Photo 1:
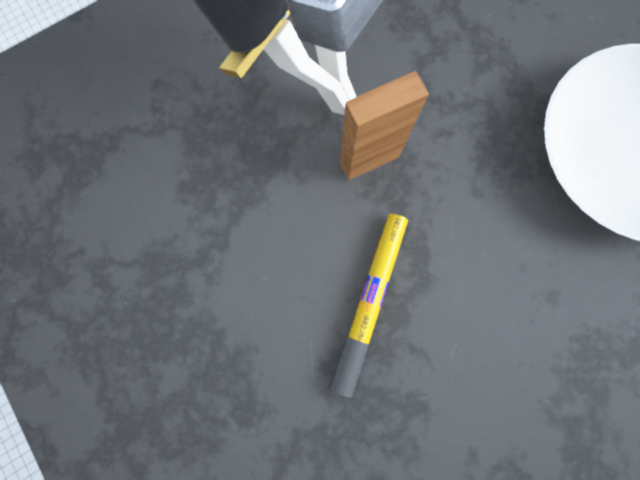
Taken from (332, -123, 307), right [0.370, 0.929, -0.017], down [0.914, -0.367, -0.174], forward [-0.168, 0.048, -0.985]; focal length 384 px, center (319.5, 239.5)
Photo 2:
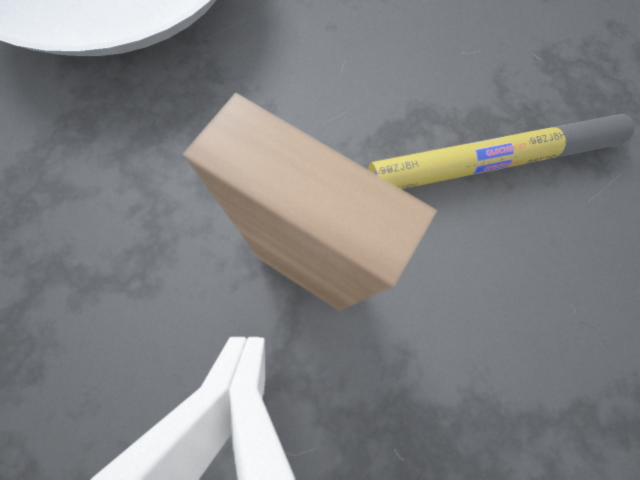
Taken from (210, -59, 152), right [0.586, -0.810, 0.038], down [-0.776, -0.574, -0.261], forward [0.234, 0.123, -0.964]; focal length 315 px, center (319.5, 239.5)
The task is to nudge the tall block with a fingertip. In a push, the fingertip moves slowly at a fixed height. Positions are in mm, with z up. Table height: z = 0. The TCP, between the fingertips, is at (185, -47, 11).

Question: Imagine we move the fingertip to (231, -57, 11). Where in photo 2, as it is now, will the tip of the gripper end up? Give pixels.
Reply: (331, 284)

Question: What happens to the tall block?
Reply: It slides, and turns counterclockwise by about 35° (seen from above).

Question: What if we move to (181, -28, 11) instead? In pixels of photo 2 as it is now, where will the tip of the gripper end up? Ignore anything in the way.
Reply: (207, 338)

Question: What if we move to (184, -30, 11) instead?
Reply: (215, 336)
